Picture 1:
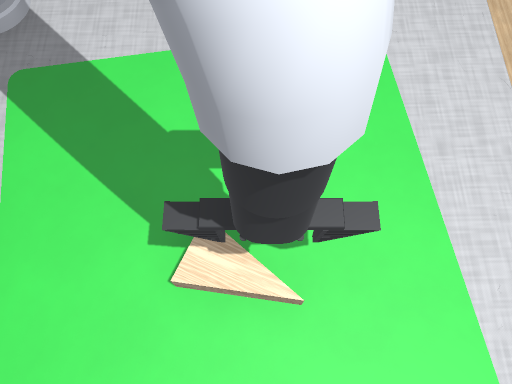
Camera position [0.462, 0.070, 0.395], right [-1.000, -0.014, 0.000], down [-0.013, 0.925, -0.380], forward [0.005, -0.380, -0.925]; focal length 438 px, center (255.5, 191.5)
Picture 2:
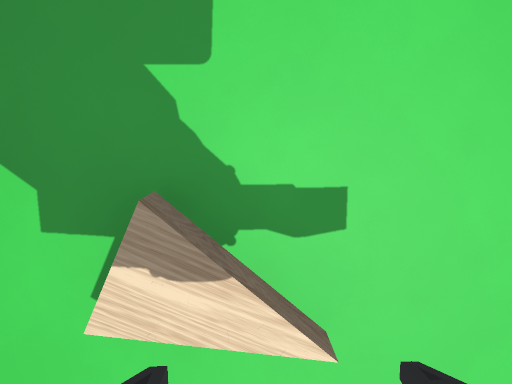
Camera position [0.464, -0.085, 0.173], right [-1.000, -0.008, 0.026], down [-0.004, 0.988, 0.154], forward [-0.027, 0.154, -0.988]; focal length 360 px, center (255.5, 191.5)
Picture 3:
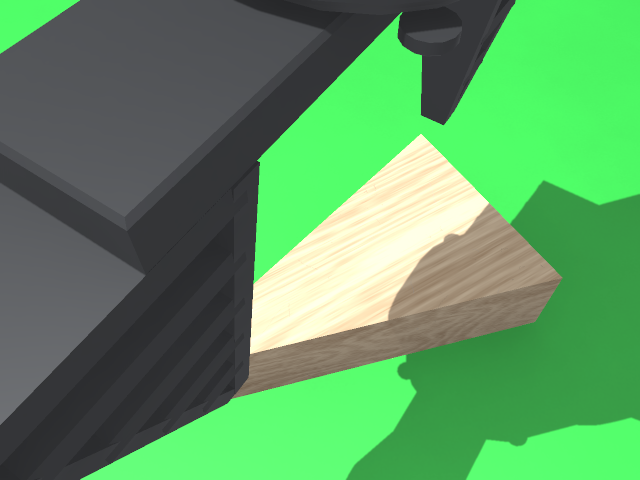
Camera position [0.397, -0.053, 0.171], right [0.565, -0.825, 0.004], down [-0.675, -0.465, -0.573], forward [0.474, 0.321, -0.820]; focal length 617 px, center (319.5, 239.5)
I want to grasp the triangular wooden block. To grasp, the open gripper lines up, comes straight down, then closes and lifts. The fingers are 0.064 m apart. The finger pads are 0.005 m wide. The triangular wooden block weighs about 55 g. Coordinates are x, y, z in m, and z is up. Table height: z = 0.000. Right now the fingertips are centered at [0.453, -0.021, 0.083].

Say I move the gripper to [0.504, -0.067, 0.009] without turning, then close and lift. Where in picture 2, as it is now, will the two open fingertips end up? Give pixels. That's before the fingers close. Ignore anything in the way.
[87, 174] and [229, 173]

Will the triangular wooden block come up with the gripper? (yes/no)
no
